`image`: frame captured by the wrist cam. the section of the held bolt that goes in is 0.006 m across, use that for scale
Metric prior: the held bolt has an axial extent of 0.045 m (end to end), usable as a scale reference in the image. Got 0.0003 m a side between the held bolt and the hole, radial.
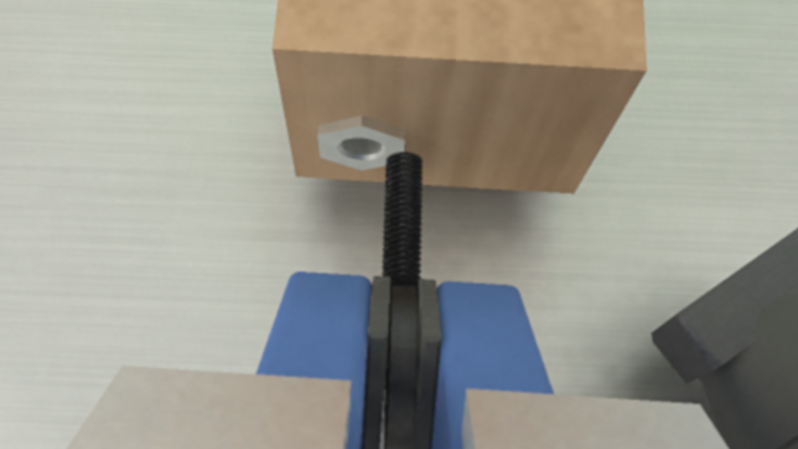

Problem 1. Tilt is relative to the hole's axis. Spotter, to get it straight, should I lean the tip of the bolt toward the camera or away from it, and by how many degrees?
Toward the camera, 1.7°

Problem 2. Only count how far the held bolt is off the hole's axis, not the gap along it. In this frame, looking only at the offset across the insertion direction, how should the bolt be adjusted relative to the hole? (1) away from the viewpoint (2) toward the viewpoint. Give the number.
1

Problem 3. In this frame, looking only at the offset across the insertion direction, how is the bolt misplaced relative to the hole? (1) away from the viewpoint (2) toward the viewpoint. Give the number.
2

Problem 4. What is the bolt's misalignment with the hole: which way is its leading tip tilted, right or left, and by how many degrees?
Left, 1.6 degrees

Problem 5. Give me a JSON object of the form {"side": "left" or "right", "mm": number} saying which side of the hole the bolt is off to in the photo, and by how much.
{"side": "right", "mm": 7}
